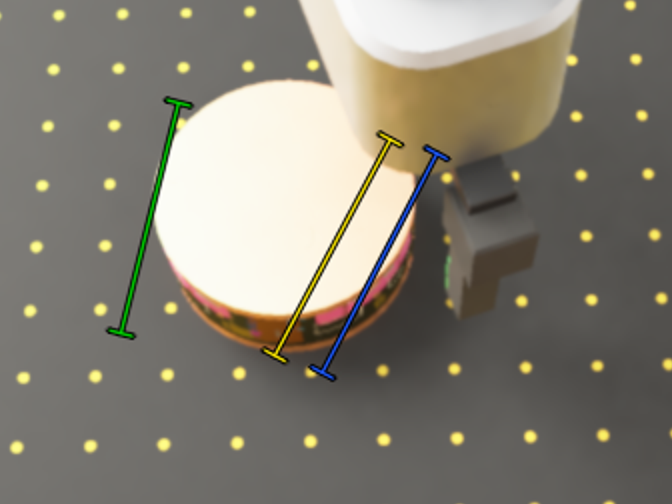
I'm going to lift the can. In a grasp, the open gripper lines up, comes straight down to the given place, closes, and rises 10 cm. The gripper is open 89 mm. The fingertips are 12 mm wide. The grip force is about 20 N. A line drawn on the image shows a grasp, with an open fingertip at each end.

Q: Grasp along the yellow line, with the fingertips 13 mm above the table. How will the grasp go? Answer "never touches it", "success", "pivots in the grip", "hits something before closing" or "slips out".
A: success
